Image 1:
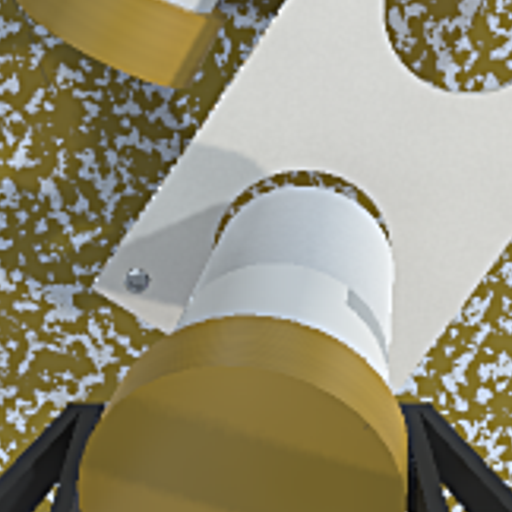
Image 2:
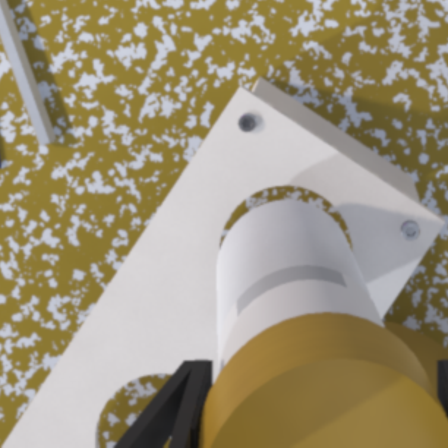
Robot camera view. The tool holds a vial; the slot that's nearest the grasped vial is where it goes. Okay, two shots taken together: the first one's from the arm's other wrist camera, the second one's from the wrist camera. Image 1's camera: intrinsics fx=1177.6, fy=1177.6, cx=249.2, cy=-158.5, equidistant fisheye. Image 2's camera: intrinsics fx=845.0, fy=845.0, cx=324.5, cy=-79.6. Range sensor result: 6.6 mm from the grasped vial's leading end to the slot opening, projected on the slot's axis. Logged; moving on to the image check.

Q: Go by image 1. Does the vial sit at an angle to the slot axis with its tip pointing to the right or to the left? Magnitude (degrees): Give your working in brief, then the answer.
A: Tip at [304, 267]
50 mm back along its center line: [264, 416]
If it were straight, that would be at [323, 416]
The difference has a component of 58.1 px to the left
At about 8.72 px/mm, that's 58.1 / 8.72 = 6.7 mm
Its back end leans asin(6.7 / 50) = 8° that way, so its tip points to the right
Answer: Right, 8 degrees

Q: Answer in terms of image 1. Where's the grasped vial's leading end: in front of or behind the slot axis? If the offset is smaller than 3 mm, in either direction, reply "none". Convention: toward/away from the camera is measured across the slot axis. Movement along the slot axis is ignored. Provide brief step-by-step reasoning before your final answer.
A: Image 1: tip at [304, 267], slot at [302, 254]
Image 2: tip at [284, 265], slot at [285, 251]
Let g be the gap along the axis, d the offset away from image 1's camera, and s the offset to the right in image 1
s ≈ 0.0 mm
In image 1 it looks 2.1 mm out along the axis: 0.35 g + 0.94 d = 2.1
In image 2 it looks 2.6 mm out along the axis: 0.37 g - 0.9 d + 0.23 s = 2.6
Solving: g = 6.5 mm, d = -0.2 mm
Answer: none
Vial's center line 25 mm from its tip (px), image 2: [296, 321]
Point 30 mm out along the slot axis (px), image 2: [277, 317]
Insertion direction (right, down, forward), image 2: [0.00, 0.00, 1.00]
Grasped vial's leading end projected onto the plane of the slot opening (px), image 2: [285, 252]
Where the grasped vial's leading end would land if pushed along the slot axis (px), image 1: [302, 253]
